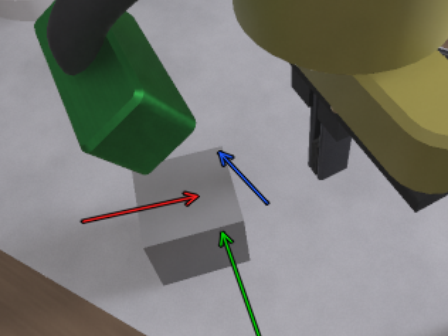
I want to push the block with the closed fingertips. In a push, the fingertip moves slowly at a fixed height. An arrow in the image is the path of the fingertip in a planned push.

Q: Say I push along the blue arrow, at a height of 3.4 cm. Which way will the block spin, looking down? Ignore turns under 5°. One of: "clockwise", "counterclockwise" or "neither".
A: counterclockwise
